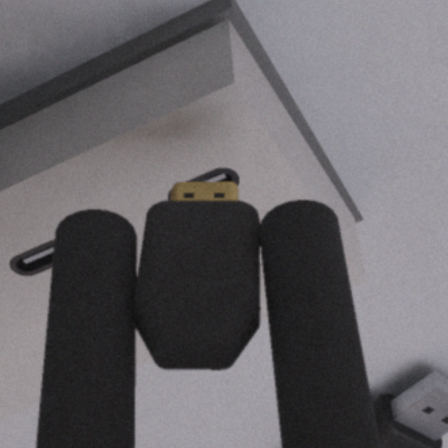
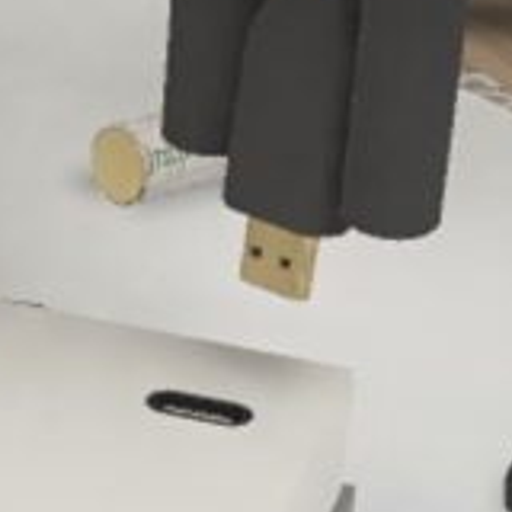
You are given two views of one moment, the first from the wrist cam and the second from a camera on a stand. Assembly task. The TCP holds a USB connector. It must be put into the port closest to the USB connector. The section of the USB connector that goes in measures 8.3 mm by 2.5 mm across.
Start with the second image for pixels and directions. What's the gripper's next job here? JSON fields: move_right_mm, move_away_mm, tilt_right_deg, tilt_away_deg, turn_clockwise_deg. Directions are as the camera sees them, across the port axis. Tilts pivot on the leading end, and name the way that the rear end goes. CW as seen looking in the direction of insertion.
{"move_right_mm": -6.0, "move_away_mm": -7.0, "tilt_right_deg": -4, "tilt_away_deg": -11, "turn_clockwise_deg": -28}
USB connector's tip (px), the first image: x=205, y=189
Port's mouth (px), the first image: x=203, y=188
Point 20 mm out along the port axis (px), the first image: x=209, y=300
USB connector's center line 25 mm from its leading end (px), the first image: x=196, y=322
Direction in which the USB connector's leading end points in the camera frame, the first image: [0.00, -0.61, 0.79]
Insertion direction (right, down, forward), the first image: [-0.07, -0.74, 0.67]
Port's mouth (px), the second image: x=199, y=408
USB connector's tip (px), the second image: x=273, y=289
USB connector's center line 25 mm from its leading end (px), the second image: x=315, y=32
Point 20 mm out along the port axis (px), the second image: x=215, y=218
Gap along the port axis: 9.8 mm
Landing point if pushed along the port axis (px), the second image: x=264, y=379
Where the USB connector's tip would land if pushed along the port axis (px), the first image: x=202, y=137
